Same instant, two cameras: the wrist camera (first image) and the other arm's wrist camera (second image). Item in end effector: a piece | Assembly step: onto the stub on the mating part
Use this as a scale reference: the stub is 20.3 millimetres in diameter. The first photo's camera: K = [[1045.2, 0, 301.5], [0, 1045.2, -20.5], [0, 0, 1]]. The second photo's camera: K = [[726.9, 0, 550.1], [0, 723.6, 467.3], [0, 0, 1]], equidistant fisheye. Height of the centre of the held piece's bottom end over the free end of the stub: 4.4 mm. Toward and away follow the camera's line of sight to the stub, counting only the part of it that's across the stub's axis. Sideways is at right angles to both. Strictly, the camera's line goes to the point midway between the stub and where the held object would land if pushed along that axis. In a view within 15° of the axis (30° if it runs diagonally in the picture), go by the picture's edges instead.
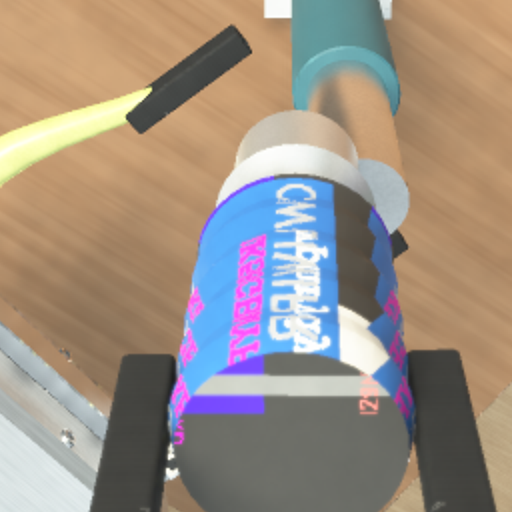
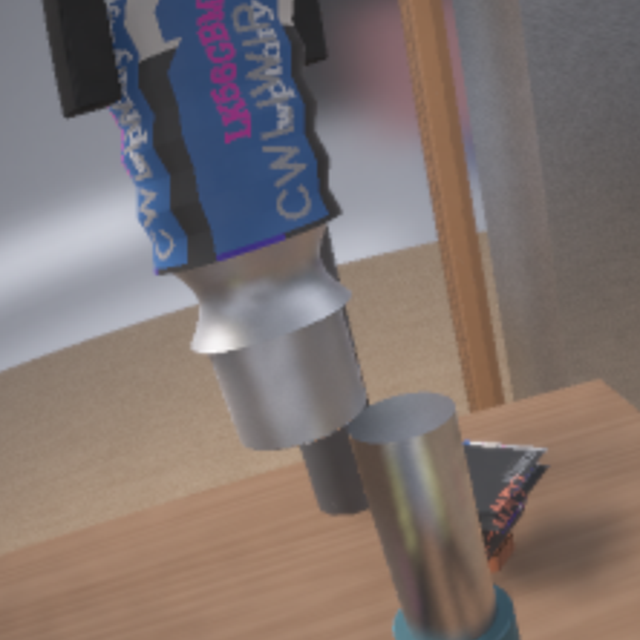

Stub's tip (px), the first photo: (360, 202)
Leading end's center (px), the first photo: (297, 165)
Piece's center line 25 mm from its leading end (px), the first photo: (295, 233)
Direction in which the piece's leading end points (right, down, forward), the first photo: [0.00, -0.31, 0.95]
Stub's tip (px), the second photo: (400, 416)
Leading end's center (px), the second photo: (303, 417)
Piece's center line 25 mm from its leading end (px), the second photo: (261, 287)
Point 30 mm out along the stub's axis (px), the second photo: (365, 258)
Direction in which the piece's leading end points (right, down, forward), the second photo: [0.16, 0.85, 0.50]
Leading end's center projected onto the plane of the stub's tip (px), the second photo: (309, 439)
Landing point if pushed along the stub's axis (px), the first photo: (296, 154)
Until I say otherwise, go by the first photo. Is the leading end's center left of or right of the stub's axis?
Left
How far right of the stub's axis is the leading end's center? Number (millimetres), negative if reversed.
-12.2
